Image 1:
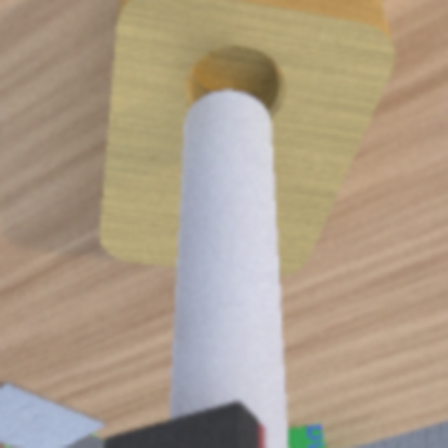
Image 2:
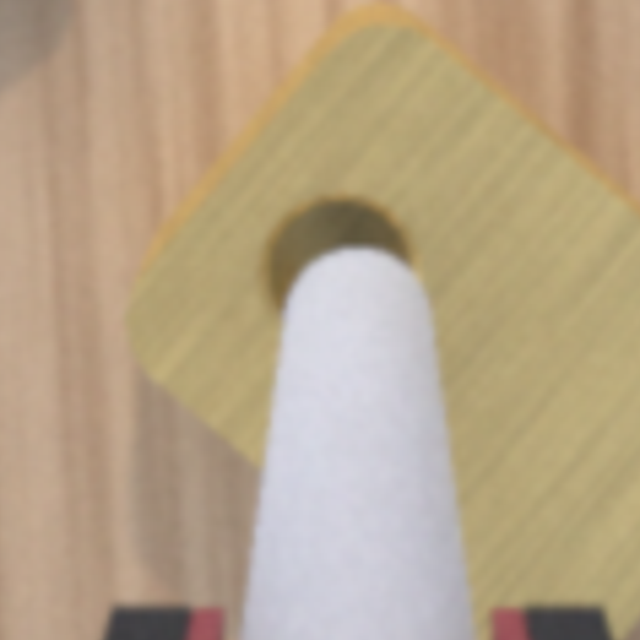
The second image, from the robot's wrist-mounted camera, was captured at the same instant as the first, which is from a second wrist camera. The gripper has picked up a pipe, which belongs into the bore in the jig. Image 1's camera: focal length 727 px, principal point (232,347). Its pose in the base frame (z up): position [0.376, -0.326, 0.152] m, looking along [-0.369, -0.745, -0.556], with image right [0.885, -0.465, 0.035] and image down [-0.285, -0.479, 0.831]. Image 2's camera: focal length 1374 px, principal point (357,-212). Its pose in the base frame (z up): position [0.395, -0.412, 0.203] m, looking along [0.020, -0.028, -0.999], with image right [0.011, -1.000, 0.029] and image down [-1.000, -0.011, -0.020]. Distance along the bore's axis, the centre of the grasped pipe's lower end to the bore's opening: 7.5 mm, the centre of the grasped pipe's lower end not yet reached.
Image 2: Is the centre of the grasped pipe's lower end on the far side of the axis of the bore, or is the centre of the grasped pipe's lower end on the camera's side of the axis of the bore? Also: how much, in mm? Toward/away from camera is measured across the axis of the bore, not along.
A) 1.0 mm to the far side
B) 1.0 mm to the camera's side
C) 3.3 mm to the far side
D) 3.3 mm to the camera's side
C

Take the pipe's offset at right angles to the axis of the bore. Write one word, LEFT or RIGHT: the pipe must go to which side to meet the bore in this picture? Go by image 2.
LEFT

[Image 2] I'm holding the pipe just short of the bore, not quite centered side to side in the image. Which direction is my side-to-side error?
Rightward.

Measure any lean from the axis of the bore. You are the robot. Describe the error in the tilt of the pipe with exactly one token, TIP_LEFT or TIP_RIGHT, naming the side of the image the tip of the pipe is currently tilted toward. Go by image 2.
TIP_RIGHT

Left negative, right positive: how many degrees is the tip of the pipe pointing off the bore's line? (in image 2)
2°

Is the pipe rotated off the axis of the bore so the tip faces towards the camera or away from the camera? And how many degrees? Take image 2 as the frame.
Towards, 1°
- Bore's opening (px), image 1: (234,92)
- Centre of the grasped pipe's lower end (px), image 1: (227,128)
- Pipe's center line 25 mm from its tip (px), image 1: (227,212)
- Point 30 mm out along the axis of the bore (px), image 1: (240,191)
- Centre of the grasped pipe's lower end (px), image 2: (357,321)
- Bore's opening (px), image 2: (340,276)
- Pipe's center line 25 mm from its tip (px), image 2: (357,411)
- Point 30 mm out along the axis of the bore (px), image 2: (345,367)
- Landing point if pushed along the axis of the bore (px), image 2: (356,300)
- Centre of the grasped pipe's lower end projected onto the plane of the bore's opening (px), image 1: (226,105)
